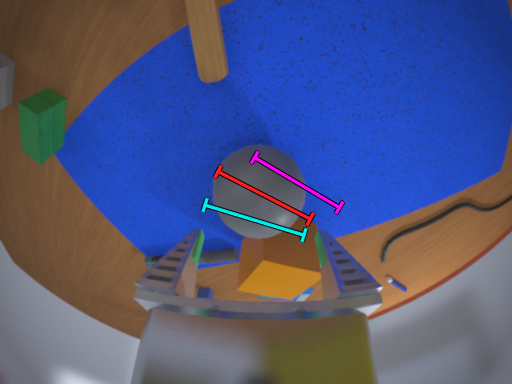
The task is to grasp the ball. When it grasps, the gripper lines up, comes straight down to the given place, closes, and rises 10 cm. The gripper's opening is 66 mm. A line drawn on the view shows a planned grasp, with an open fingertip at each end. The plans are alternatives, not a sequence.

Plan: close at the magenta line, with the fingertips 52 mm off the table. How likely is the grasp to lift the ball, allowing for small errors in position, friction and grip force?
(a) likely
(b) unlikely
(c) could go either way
b

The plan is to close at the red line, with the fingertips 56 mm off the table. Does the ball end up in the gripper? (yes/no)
no
